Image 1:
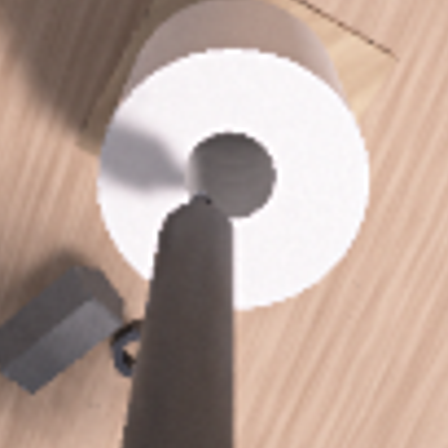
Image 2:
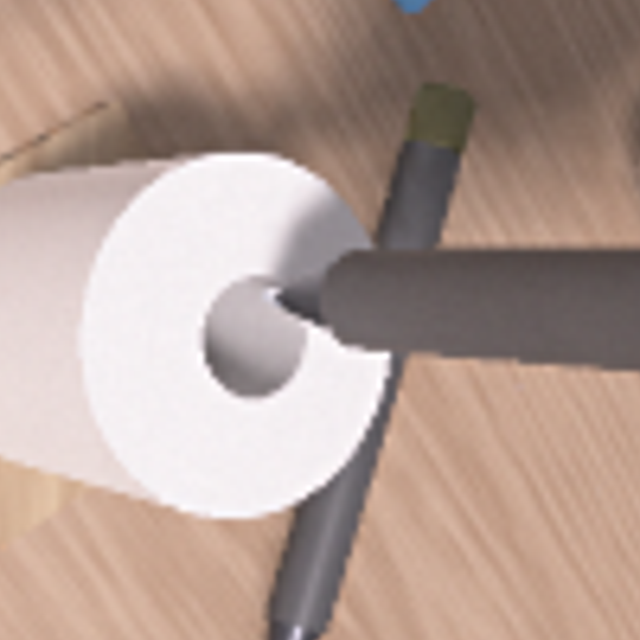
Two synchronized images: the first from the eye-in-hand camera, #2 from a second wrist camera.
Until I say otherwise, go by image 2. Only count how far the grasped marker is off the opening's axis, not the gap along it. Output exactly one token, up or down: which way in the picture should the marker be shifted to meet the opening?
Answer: down
